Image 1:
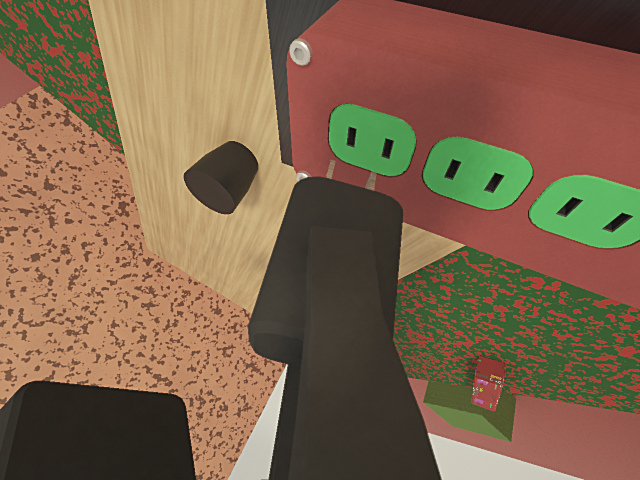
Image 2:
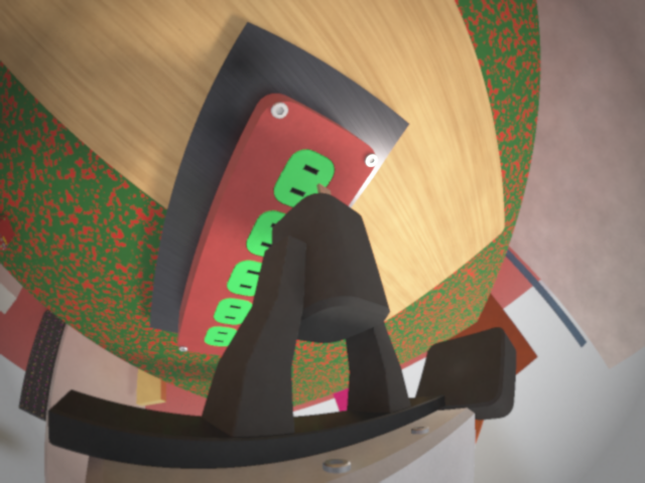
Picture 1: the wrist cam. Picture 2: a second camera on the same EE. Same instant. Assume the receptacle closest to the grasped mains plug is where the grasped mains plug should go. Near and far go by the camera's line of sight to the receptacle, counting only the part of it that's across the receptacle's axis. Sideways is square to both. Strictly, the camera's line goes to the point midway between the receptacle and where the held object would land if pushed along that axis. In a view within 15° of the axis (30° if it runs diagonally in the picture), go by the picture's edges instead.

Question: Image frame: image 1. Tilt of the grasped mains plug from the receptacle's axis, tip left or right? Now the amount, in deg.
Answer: left, 14°
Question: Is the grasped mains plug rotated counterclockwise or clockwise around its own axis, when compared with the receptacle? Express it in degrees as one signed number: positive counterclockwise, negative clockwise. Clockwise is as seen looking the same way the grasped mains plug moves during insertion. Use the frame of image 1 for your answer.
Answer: -9
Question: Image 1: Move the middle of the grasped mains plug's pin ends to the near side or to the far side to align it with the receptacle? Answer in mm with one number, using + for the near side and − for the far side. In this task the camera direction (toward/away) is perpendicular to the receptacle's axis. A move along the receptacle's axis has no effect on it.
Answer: 0.0
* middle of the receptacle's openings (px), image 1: (369, 143)
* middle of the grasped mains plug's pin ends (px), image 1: (351, 172)
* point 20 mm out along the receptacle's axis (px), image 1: (345, 182)
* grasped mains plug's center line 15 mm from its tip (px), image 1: (343, 210)
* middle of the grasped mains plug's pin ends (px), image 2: (312, 196)
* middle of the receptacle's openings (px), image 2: (304, 181)
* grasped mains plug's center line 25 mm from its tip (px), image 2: (320, 243)
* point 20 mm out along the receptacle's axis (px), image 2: (315, 202)
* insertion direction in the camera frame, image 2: [-0.30, -0.62, 0.73]
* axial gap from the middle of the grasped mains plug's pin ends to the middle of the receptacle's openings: 15.3 mm
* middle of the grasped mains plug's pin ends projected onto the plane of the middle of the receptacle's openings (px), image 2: (304, 181)
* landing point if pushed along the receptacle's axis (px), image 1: (369, 142)
